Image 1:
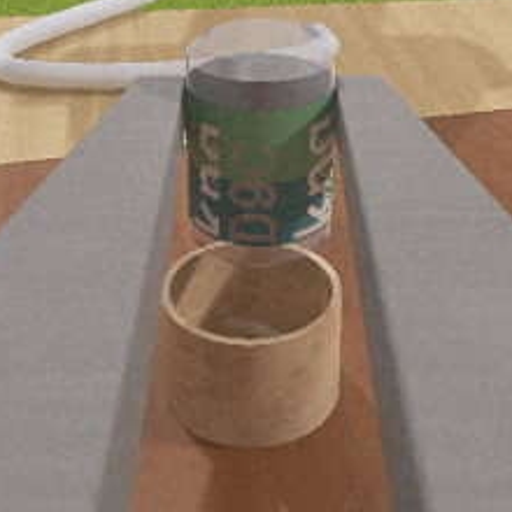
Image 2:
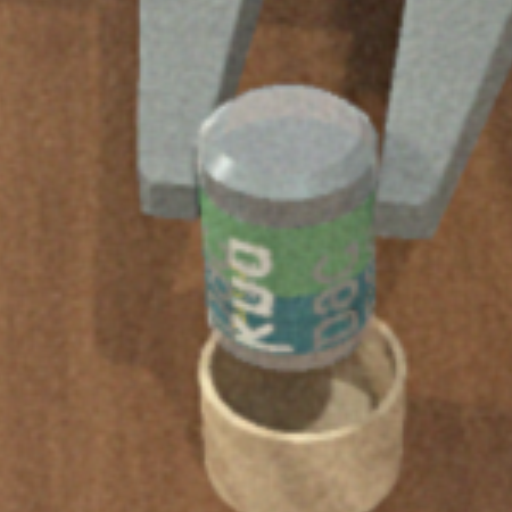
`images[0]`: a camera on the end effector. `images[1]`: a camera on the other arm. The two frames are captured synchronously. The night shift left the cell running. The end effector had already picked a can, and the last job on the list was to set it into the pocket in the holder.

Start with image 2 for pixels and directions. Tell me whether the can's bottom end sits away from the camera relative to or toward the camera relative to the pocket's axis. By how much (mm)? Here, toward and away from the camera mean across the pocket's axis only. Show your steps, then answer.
Image 2: lower end at (291, 323), pocket at (302, 365)
Image 1: lower end at (259, 234), pocket at (251, 287)
Let g be the gap along the axis, d the offset away from image 2's camera, and s the offset to the right in image 2
s ≈ -1.4 mm
In image 2 it looks 5.5 mm out along the axis: 0.71 g + 0.7 d = 5.5
In image 1 it looks 7.4 mm out along the axis: 0.83 g - 0.56 d - 0.08 s = 7.4
Solving: g = 8.4 mm, d = -0.6 mm
Answer: toward, 0.6 mm
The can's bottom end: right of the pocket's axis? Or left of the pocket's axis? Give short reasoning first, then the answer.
Lower end at (291, 323), pocket at (302, 365)
Gap along the axis ≈ 8.4 mm
Pushed straight in, it lands at (292, 369)
Its miss has a component of 10.5 px left
Scale that way ≈ 7.61 px/mm
Offset = 10.5 / 7.61 = 1.4 mm
Answer: left
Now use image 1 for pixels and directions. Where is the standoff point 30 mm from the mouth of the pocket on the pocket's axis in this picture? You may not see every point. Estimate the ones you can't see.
(250, 103)
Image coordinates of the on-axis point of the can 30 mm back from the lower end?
(260, 46)
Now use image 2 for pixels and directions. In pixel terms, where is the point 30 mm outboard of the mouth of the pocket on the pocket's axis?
(301, 189)
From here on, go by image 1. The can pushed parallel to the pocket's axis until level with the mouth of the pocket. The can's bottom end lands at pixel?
(259, 283)
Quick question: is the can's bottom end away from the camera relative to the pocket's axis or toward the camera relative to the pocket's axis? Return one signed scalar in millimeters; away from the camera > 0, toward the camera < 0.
0.9
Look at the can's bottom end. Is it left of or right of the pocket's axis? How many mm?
right, 1.3 mm
